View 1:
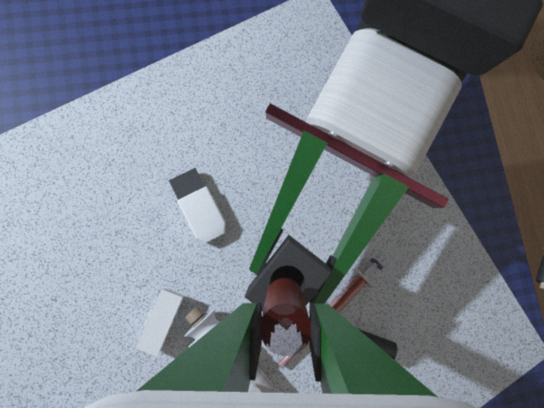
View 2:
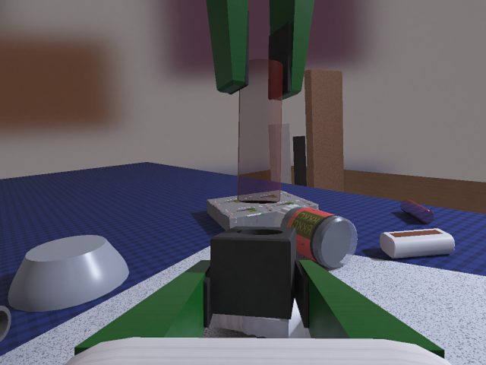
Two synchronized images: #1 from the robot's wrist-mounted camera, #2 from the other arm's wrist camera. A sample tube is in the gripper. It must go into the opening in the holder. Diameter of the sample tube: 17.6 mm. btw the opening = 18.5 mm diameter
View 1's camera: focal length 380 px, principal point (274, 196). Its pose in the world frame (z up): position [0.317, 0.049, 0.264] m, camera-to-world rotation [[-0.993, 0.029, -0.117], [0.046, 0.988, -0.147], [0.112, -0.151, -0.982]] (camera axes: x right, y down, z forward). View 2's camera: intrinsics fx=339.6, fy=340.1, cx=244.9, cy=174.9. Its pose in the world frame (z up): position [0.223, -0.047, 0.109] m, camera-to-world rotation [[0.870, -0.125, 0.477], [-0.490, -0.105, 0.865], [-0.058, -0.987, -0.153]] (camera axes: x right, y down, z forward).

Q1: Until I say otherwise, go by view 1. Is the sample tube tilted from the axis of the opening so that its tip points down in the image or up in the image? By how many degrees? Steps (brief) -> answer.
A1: Tip at (284, 296)
50 mm back along its center line: (285, 325)
If it were straight, that would be at (283, 332)
The difference has a component of 7.6 px up in the image
At about 2.84 px/mm, that's 7.6 / 2.84 = 2.7 mm
Its back end leans asin(2.7 / 50) = 3° that way, so its tip points down in the image
=> down, 3°
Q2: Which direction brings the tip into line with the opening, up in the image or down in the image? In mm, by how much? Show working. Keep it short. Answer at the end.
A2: Tip at (284, 296), opening at (287, 283)
Gap along the axis ≈ 11.7 mm
Pushed straight in, it lands at (284, 290)
Its miss has a component of 6.9 px down in the image
Scale that way ≈ 1.94 px/mm
Offset = 6.9 / 1.94 = 3.6 mm
=> up, 3.6 mm
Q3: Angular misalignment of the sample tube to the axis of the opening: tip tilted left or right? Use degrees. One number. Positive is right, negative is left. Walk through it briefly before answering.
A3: Tip at (284, 296)
50 mm back along its center line: (285, 325)
If it were straight, that would be at (283, 332)
The difference has a component of 1.6 px right
At about 2.83 px/mm, that's 1.6 / 2.83 = 0.6 mm
Its back end leans asin(0.6 / 50) = 1° that way, so its tip points left
=> -1
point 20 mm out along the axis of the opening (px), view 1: (287, 293)
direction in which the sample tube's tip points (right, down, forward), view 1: [0.02, 0.06, 1.00]
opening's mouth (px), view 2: (259, 231)
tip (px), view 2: (258, 201)
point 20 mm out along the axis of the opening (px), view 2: (259, 181)
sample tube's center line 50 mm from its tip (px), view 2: (260, 79)
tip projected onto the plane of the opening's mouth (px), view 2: (258, 230)
